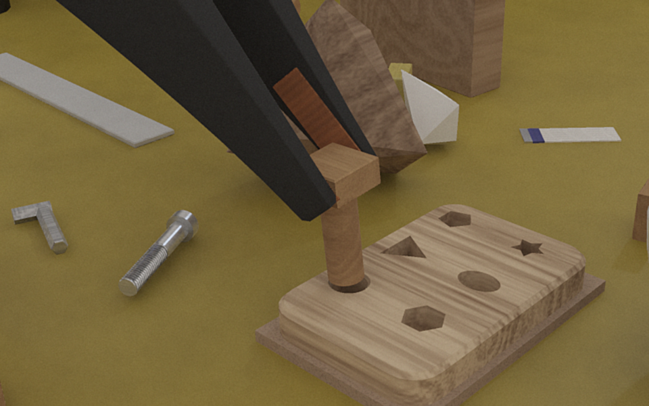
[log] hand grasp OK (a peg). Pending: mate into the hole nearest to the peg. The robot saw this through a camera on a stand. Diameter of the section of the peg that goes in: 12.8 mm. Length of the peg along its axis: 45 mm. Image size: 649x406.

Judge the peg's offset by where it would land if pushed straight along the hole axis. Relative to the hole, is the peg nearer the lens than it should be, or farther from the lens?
Nearer

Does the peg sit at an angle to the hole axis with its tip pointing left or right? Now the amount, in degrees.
4 degrees right

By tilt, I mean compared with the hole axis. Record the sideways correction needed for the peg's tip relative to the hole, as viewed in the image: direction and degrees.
Left, 4°

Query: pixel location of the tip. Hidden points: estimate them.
(346, 275)

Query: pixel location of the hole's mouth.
(349, 281)

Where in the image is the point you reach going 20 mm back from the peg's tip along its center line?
(340, 226)

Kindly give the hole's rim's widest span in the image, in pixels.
37

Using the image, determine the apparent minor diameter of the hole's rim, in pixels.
20

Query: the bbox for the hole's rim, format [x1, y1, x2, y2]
[330, 272, 367, 292]

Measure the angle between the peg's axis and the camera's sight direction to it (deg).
57

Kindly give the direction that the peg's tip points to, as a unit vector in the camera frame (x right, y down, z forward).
[0.10, 0.87, 0.47]

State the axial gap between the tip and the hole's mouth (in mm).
3.4

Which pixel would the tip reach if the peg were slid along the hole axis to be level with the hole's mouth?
(346, 284)
